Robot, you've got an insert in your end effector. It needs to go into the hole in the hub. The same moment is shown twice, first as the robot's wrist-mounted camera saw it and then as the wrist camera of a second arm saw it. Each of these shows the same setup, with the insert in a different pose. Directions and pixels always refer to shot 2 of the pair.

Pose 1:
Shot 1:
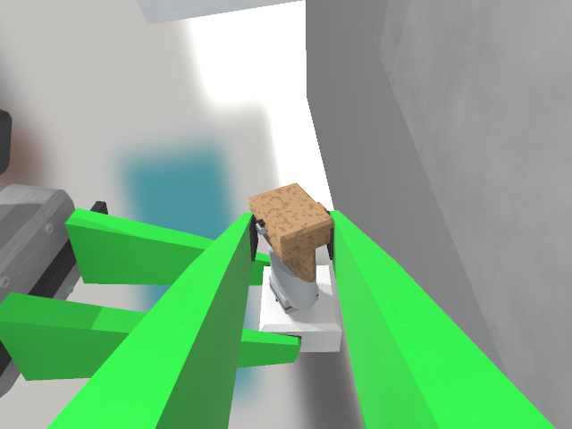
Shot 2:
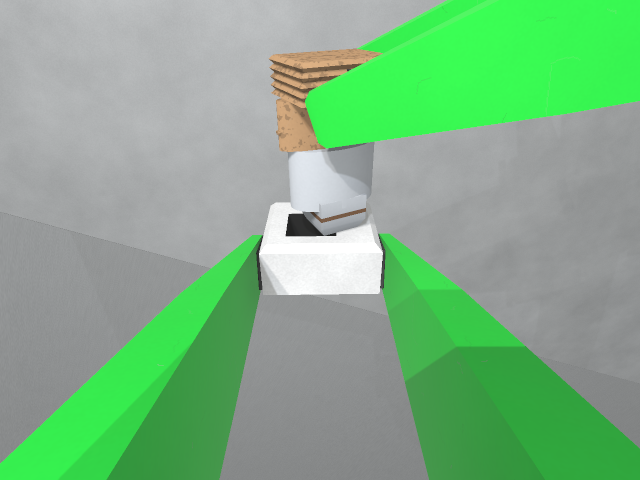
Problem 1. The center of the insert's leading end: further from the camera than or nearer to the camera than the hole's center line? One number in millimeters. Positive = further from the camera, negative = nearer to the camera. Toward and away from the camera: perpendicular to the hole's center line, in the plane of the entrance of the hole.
+0.1

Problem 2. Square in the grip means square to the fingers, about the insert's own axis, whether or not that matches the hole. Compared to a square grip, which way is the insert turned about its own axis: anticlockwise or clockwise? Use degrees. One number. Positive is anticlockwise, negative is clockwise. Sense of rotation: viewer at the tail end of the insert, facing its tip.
+26

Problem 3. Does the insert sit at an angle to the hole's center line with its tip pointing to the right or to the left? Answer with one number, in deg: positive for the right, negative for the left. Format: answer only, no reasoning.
0

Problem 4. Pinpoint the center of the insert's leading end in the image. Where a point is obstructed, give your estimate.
(331, 222)

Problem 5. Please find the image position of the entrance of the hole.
(311, 224)

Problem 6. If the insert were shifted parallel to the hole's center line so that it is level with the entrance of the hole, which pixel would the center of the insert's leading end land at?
(331, 223)

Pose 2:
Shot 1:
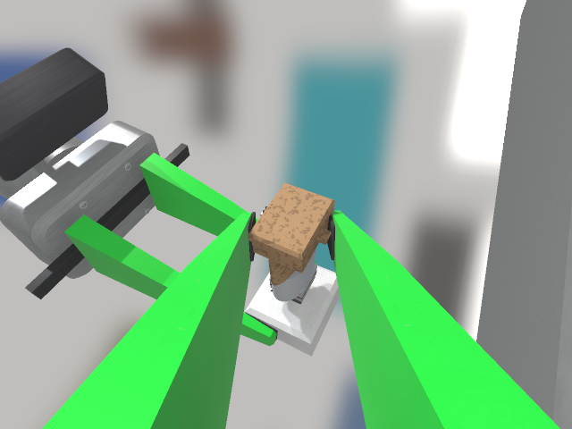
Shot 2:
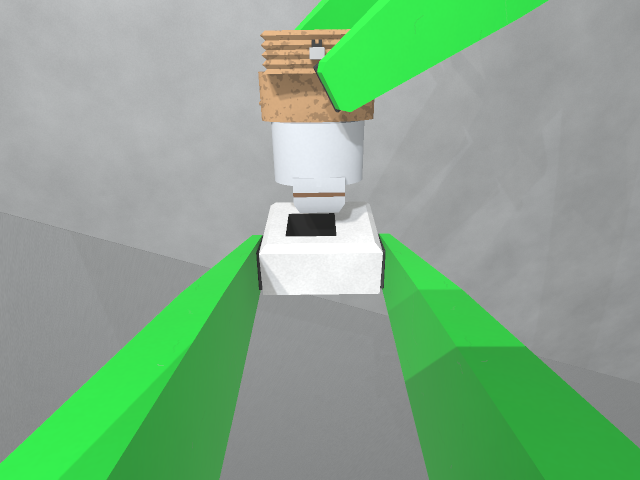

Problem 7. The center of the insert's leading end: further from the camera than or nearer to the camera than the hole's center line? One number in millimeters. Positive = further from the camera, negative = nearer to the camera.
+2.3

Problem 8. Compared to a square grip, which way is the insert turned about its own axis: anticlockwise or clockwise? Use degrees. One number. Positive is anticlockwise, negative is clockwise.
-28

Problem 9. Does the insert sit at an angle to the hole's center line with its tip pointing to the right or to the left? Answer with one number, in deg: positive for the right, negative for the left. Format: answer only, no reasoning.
0

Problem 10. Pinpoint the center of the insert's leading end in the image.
(319, 205)

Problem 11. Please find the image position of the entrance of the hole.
(311, 224)

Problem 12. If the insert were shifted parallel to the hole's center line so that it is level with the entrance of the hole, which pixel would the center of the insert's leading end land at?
(319, 221)
